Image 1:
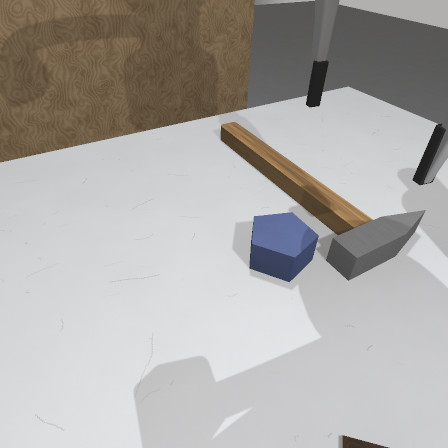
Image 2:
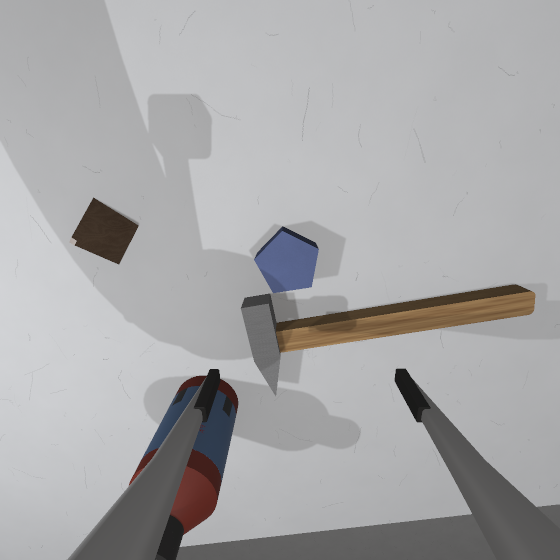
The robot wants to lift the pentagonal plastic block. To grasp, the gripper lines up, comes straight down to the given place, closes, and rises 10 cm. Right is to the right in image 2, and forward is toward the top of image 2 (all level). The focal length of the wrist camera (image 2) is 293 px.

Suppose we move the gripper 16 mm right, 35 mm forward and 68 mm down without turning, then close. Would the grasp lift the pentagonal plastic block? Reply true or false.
false

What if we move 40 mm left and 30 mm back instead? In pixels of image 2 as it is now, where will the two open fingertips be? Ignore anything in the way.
[159, 414] and [323, 414]

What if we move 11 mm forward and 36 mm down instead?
[230, 329] and [378, 328]

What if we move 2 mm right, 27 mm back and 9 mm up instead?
[223, 424] and [398, 424]

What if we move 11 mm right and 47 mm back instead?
[241, 436] and [403, 437]

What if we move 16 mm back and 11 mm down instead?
[225, 385] and [385, 384]

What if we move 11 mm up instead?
[215, 387] and [401, 387]

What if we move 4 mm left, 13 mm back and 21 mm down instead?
[221, 371] and [374, 370]
